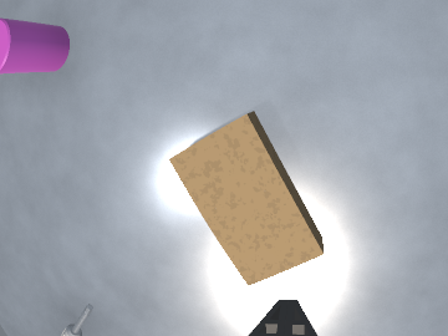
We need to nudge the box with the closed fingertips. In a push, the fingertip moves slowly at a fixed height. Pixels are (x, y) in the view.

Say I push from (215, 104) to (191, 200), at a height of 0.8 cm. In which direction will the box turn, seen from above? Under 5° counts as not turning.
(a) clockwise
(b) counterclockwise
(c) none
b
